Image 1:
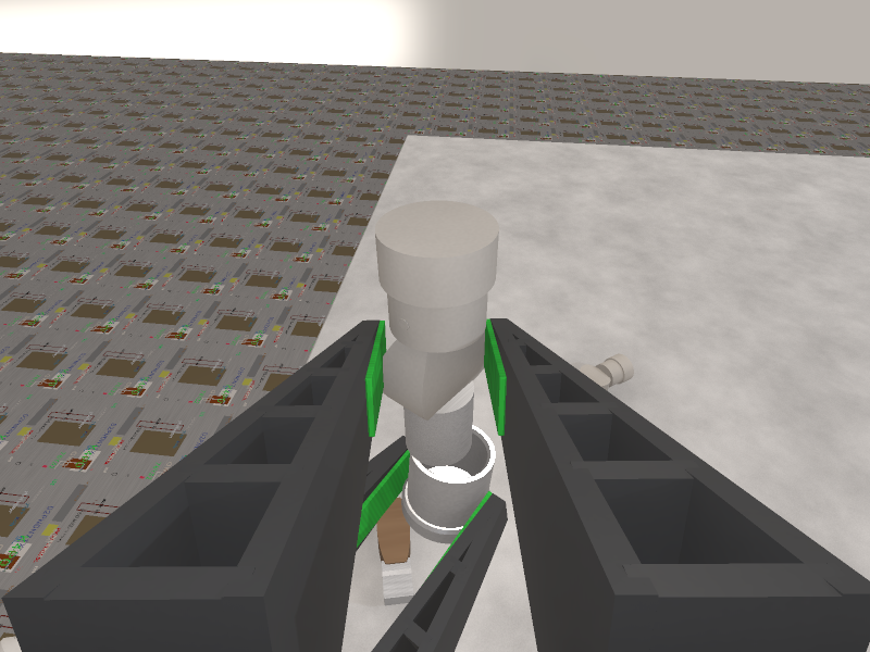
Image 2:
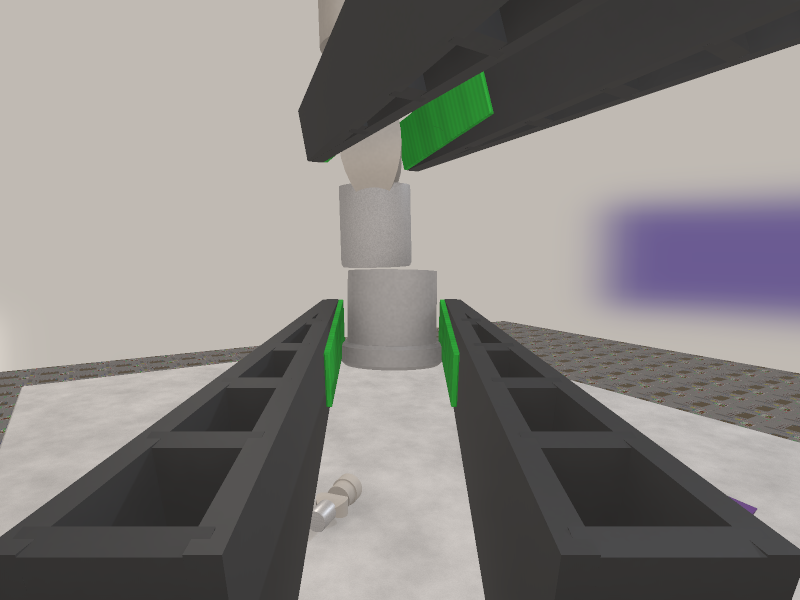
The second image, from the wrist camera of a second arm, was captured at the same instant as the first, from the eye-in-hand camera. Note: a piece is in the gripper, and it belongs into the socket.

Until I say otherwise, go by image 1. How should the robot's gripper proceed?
Swing the piece's tail end 4.5° right and 3.8° away from the camera, pivoting on its tip. Shift the piece 4.1 mm right and 1.1 mm towards the camera. Then push it straight in.
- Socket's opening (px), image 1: (452, 449)
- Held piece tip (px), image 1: (438, 441)
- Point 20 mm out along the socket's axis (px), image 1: (460, 393)
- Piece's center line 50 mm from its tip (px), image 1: (437, 288)
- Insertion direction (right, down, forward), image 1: [-0.07, 0.83, 0.55]
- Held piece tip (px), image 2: (376, 266)
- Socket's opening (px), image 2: (392, 271)
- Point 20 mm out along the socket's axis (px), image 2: (393, 194)
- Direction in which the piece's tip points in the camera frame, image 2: [0.02, 0.99, 0.10]
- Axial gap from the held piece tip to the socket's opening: 1.2 mm
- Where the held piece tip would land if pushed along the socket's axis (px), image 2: (376, 270)
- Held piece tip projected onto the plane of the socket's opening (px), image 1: (438, 444)
